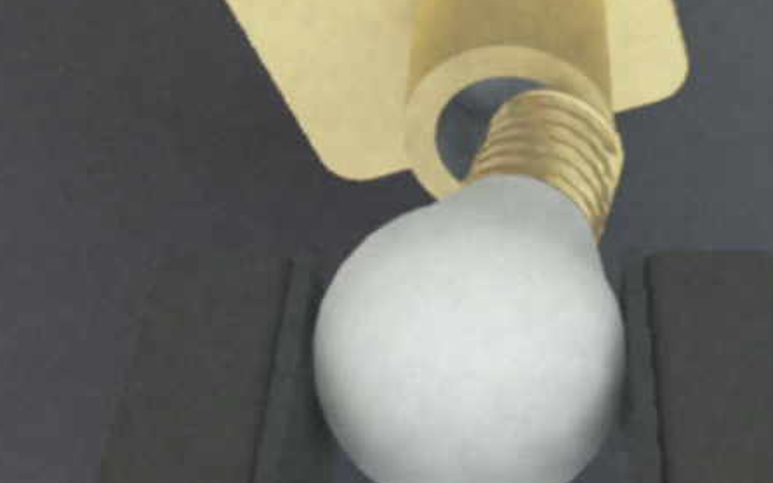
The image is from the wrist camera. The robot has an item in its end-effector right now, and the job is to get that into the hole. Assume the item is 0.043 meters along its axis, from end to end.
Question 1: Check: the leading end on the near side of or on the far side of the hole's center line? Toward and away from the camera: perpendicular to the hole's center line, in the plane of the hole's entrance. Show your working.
Leading end at (557, 146), hole at (509, 141)
Gap along the axis ≈ 3.7 mm
Pushed straight in, it lands at (557, 123)
Its miss has a component of 18.4 px to the near side
Scale that way ≈ 8.23 px/mm
Offset = 18.4 / 8.23 = 2.2 mm
Answer: Near side
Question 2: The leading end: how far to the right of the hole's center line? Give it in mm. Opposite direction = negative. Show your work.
Leading end at (557, 146), hole at (509, 141)
Gap along the axis ≈ 3.7 mm
Pushed straight in, it lands at (557, 123)
Its miss has a component of 47.9 px right
Scale that way ≈ 9.77 px/mm
Offset = 47.9 / 9.77 = 4.9 mm
Answer: 4.9
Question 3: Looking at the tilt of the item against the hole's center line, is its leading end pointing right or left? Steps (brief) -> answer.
Leading end at (557, 146)
30 mm back along its center line: (473, 359)
If it were straight, that would be at (563, 366)
The difference has a component of 89.9 px left
At about 11.86 px/mm, that's 89.9 / 11.86 = 7.6 mm
Its rear end leans asin(7.6 / 30) = 15° that way, so its leading end points right
Answer: Right
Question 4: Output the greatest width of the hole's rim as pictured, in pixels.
149
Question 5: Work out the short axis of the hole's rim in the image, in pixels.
124
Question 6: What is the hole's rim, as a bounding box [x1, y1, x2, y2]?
[434, 76, 583, 200]
